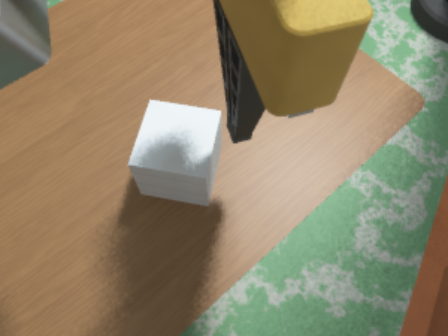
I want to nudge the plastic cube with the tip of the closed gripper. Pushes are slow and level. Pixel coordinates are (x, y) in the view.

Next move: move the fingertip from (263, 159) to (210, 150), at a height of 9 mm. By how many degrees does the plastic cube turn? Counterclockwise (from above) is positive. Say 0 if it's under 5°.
21
